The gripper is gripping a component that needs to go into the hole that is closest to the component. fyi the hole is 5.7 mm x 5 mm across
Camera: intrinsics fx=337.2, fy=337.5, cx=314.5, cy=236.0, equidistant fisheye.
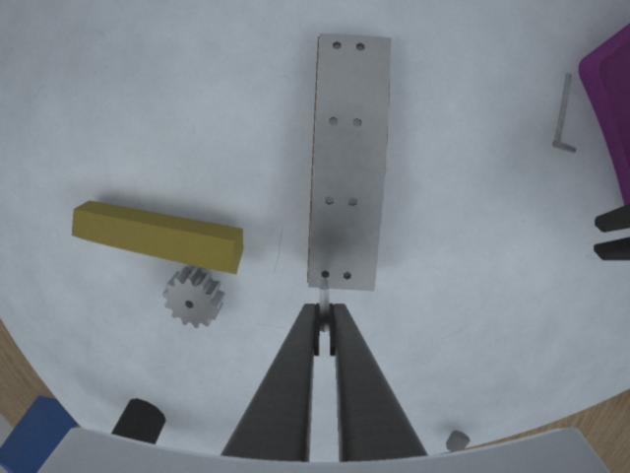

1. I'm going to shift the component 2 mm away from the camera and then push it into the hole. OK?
No. That move goes the wrong way. Swing the component's rear end 2° left, pivoting on its tip. Roll it 3° clockwise, as seen from its rear end. Shift the component 2 mm towards the camera. Then push it straight in.

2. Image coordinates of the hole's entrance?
(325, 274)

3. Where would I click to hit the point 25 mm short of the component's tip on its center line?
(324, 298)

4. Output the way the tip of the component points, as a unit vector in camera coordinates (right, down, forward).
[0.03, -0.25, 0.97]

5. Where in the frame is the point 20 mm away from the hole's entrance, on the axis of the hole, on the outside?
(324, 286)

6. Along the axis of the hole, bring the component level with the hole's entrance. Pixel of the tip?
(324, 277)

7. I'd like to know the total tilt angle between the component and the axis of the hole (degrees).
2
